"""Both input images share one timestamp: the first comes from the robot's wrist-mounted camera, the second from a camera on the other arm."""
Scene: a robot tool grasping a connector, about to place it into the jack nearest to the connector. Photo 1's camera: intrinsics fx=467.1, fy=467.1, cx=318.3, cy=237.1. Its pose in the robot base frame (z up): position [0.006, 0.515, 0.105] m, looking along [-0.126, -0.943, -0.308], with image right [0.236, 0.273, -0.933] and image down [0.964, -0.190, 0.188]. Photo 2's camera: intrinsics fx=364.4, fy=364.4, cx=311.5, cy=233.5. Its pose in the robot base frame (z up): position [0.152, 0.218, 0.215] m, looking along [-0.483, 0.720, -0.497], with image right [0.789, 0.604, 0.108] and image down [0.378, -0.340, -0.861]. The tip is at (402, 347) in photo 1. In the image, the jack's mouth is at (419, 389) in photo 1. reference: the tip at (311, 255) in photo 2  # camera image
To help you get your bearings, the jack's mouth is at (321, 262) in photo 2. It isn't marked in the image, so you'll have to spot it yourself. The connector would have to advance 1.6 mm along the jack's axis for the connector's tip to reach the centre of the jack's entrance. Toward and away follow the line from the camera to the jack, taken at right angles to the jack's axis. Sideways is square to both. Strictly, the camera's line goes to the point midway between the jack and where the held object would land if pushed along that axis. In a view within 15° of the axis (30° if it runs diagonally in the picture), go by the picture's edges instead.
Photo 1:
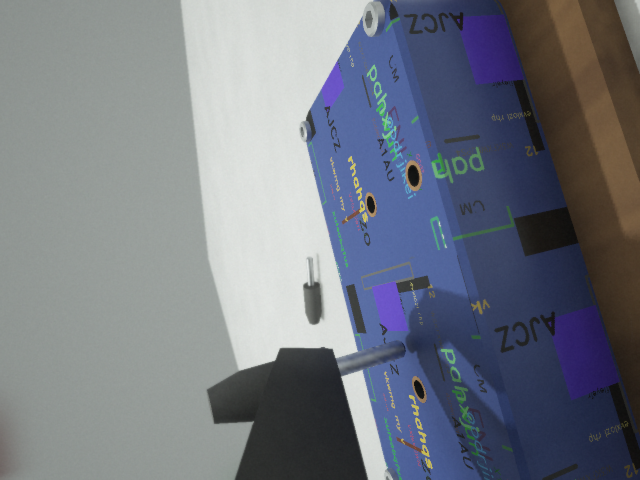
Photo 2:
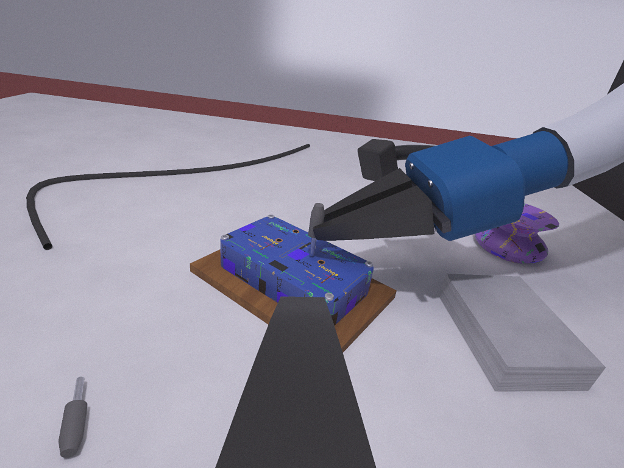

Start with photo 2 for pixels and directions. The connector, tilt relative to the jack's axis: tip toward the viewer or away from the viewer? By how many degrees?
Toward, 1 degree
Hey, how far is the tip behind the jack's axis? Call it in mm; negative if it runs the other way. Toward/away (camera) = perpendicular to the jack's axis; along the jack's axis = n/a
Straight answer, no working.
5.6
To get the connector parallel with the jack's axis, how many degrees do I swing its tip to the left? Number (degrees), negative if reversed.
-1
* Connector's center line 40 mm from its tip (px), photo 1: (226, 401)
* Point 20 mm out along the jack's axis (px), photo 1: (337, 416)
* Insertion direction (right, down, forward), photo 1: [0.93, -0.19, 0.31]
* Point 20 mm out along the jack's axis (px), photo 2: (324, 239)
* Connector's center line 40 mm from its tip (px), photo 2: (318, 208)
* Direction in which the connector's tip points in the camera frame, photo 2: [-0.13, 0.87, 0.48]
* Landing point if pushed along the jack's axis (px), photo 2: (311, 256)
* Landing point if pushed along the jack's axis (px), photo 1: (408, 346)
